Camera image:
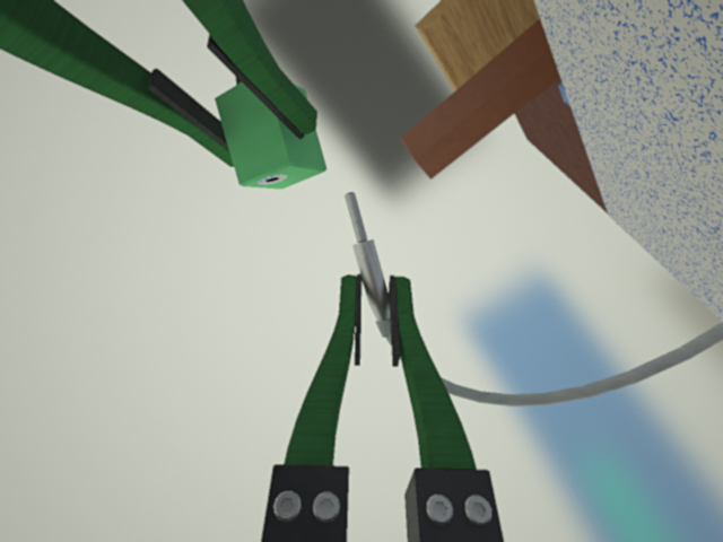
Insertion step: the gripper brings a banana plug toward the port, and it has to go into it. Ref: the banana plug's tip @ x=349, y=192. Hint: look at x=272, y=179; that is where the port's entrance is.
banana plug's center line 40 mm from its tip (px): x=379, y=301
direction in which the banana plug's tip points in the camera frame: [-0.27, -0.96, -0.03]
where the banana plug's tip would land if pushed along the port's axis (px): x=344, y=175
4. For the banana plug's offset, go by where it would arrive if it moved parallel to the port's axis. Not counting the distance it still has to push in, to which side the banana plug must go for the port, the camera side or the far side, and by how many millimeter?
To the camera side, 19.7 mm.
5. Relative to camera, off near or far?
Far
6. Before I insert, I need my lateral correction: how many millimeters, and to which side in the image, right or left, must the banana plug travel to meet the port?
22.7 mm, left
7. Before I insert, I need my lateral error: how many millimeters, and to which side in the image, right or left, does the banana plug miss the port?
22.7 mm, right
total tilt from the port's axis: 0 degrees
